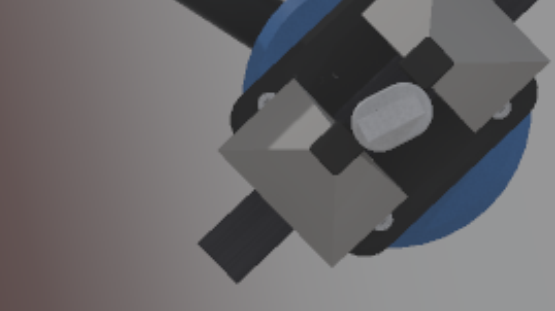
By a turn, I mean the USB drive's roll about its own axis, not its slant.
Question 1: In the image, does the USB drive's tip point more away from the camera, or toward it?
Toward

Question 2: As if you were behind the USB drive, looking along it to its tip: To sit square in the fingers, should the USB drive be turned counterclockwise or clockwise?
Clockwise
